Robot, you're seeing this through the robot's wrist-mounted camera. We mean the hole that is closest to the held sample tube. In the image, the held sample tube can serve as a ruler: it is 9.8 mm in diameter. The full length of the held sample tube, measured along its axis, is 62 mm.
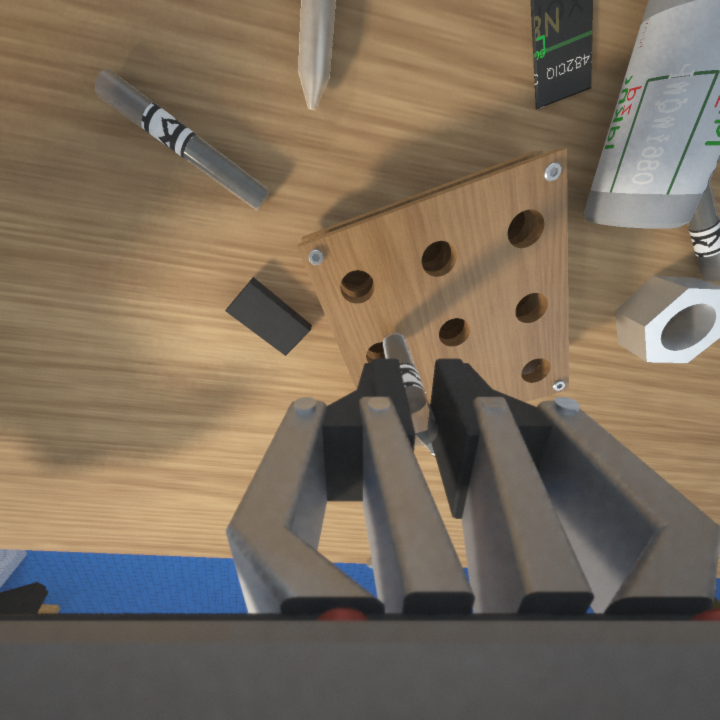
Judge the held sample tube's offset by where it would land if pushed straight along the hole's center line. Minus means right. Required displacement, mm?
6.9 mm

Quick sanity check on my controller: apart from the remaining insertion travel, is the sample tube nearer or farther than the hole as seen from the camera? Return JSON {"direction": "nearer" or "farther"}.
{"direction": "nearer"}

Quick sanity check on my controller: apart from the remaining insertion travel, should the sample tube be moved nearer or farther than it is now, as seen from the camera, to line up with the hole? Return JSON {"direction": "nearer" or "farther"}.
{"direction": "farther"}

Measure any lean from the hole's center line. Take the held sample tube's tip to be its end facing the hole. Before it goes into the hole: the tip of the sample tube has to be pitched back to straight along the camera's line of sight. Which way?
Toward the lens

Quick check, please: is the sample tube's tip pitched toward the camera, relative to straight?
No
